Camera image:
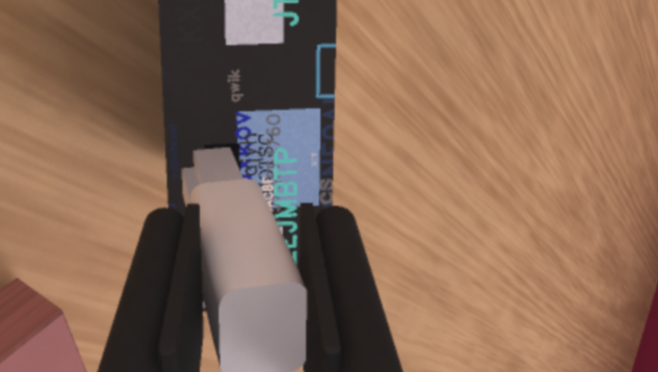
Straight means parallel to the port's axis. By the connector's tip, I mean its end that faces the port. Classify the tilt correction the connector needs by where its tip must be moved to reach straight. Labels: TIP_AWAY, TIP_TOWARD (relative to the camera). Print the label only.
TIP_AWAY

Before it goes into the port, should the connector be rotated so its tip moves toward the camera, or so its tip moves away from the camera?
It should be rotated so its tip moves away from the camera.

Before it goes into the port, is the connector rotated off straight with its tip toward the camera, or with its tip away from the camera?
It's rotated with its tip toward the camera.

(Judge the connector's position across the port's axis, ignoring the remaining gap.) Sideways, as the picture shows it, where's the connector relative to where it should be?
Too far left

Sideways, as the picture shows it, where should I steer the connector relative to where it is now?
Further right

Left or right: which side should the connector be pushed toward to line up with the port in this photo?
right

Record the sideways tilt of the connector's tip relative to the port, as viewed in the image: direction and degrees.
Left, 6°

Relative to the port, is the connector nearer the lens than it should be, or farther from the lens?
Nearer

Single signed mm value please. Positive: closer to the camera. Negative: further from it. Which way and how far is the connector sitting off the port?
2.6
